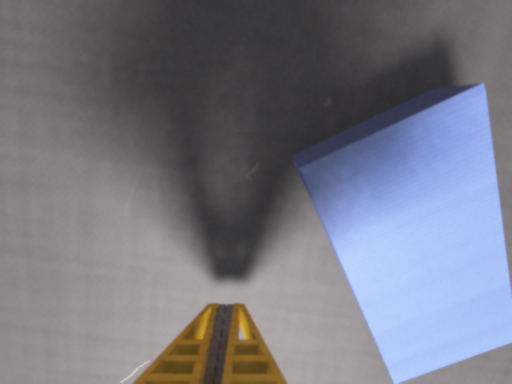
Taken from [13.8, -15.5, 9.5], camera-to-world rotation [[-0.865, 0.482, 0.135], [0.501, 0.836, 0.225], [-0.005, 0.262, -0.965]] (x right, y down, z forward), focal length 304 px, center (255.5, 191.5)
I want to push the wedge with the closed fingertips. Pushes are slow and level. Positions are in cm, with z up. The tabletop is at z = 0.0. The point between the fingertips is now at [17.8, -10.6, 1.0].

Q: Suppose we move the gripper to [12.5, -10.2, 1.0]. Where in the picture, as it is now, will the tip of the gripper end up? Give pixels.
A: [384, 246]

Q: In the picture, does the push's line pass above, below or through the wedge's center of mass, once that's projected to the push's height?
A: Through it

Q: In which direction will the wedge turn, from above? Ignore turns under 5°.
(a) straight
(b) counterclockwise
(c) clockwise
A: a
